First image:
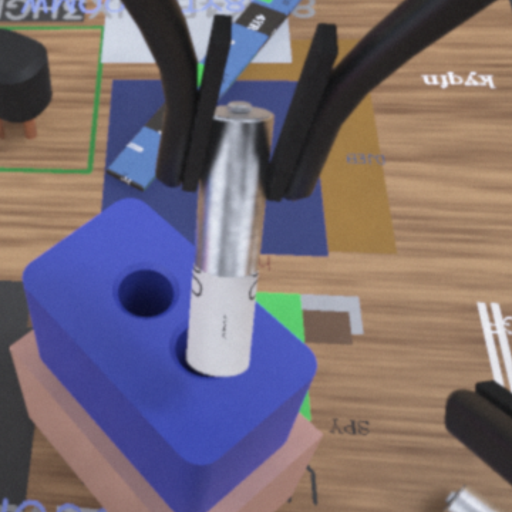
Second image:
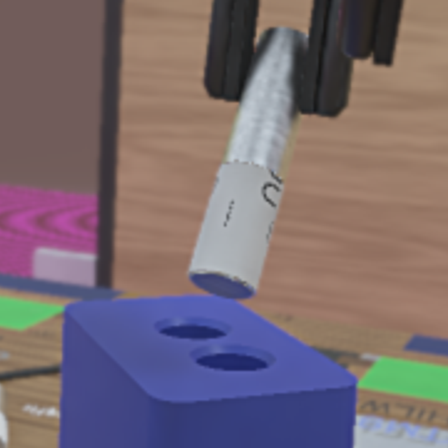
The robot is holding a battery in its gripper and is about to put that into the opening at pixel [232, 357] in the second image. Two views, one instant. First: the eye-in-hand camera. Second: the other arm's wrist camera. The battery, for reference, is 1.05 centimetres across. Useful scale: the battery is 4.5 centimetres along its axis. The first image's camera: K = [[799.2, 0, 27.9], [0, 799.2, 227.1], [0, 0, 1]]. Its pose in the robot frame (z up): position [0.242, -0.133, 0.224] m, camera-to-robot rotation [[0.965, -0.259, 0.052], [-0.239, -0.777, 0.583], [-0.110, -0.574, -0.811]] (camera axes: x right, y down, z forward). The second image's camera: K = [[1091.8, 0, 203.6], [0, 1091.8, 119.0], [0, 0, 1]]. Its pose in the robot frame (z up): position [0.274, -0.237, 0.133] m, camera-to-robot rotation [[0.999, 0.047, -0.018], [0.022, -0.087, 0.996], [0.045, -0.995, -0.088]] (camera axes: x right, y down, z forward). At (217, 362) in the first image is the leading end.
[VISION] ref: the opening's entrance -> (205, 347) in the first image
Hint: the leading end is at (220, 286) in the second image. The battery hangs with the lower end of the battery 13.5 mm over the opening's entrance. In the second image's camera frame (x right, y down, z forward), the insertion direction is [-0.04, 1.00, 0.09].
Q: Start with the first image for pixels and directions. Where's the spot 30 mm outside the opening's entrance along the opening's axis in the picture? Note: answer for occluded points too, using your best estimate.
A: (217, 264)
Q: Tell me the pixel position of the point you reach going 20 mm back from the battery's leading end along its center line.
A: (226, 255)
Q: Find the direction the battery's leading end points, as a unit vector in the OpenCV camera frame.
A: [0.01, 0.94, 0.35]
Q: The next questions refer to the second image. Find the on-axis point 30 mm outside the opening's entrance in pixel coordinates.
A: (241, 169)
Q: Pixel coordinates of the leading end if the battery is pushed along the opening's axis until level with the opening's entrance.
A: (216, 375)
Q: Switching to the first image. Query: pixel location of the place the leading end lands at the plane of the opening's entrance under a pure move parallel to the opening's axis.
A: (211, 393)
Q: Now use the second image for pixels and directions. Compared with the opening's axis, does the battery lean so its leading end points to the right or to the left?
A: Left
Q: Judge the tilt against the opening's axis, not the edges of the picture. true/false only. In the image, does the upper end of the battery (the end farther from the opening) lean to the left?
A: false
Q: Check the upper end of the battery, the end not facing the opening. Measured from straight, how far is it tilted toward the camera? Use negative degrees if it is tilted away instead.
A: -32.8°
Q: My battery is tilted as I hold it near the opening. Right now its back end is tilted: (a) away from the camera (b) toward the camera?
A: a
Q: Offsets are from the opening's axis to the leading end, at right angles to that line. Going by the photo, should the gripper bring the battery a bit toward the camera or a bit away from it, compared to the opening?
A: A bit away from the camera, 9 mm.
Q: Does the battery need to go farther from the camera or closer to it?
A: Farther from the camera, by 9 mm.
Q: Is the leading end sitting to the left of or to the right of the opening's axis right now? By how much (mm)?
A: 2 mm left
